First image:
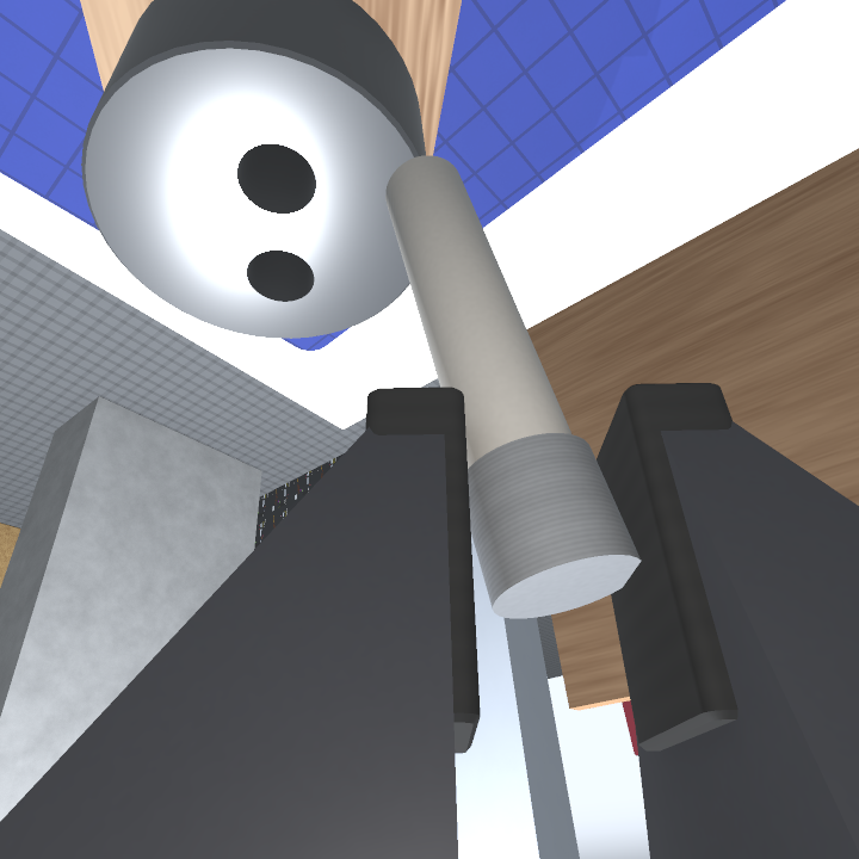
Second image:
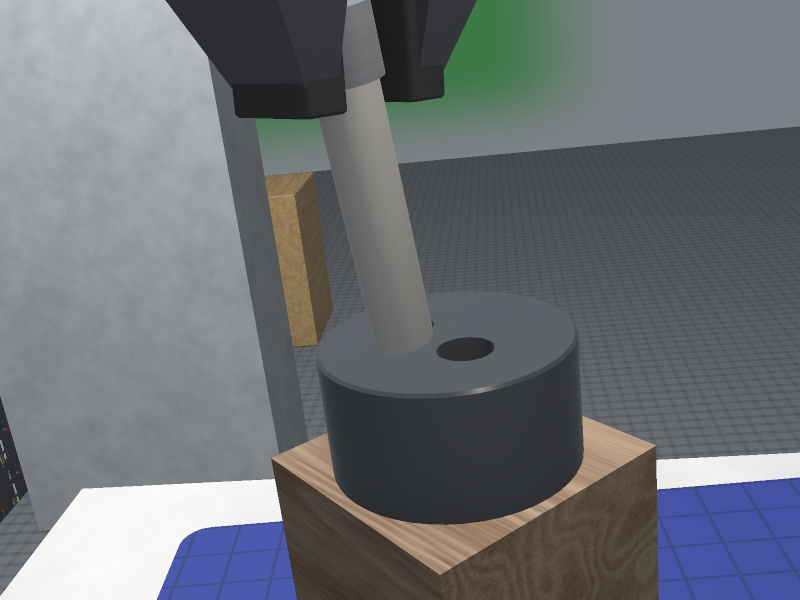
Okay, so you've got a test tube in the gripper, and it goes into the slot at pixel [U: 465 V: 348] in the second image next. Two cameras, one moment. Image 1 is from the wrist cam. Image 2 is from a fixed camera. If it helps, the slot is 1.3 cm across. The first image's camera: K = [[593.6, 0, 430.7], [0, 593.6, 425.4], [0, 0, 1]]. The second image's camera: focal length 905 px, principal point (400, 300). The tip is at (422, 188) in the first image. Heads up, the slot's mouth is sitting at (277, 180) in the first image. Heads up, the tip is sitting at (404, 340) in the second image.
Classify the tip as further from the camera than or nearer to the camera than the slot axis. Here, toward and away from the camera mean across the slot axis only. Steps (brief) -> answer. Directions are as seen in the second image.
The second image: tip at (404, 340), slot at (465, 348)
The first image: tip at (422, 188), slot at (277, 180)
Let g be the gap along the axis, d the offset away from the second image's camera, and s the offset to the right in the second image
s ≈ -12.3 mm
In the second image it looks 2.7 mm out along the axis: 0.92 g + 0.4 d + 0.01 s = 2.7
In the first image it looks 21.1 mm across the axis (right is positive): -0.49 d - 0.87 s = 21.1
Solving: g = 12.3 mm, d = -21.2 mm
So: Nearer

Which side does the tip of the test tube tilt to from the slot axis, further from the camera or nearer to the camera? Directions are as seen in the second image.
Further

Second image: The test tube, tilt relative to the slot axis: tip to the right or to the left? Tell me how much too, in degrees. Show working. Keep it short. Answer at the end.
Tip at (404, 340)
50 mm back along its center line: (346, 88)
If it were straight, that would be at (373, 79)
The difference has a component of 25.9 px to the left
At about 5.77 px/mm, that's 25.9 / 5.77 = 4.5 mm
Its back end leans asin(4.5 / 50) = 5° that way, so its tip points to the right
So: Right, 5°
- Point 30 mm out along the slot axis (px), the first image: (262, 304)
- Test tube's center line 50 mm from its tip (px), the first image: (521, 462)
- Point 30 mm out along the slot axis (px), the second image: (453, 217)
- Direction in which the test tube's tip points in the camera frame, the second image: [0.20, 0.88, 0.43]
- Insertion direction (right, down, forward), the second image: [0.11, 0.93, 0.34]
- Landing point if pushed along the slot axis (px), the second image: (411, 397)
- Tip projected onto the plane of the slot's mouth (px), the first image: (417, 144)
